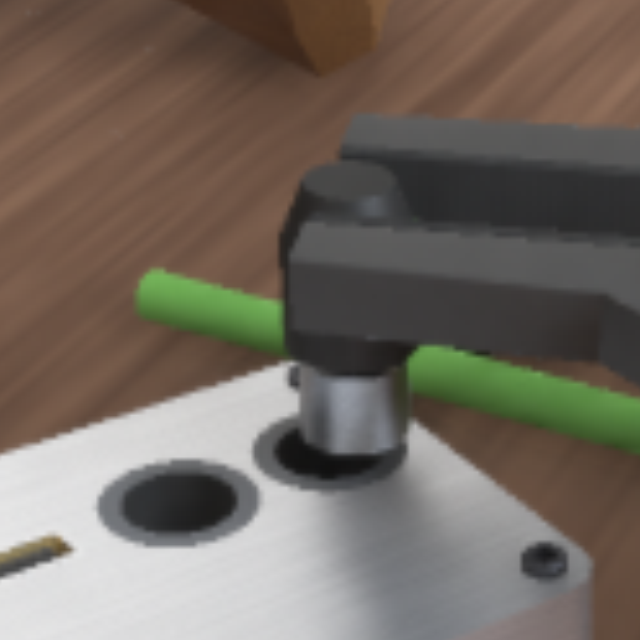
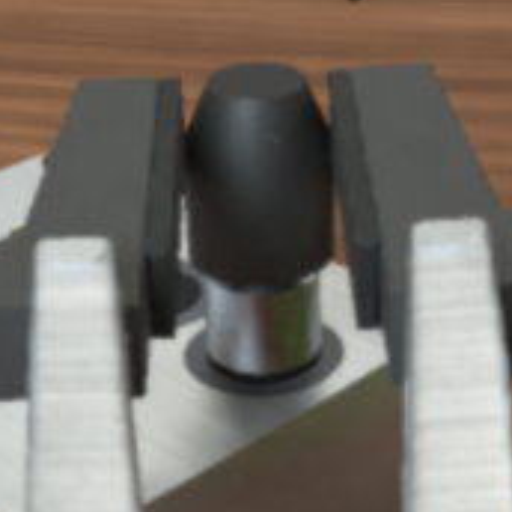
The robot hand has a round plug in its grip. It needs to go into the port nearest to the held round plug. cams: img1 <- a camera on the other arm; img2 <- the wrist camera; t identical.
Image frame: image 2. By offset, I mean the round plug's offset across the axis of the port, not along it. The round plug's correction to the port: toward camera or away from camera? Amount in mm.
Away from camera, 3 mm.
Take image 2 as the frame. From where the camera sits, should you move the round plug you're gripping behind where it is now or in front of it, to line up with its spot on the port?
Behind
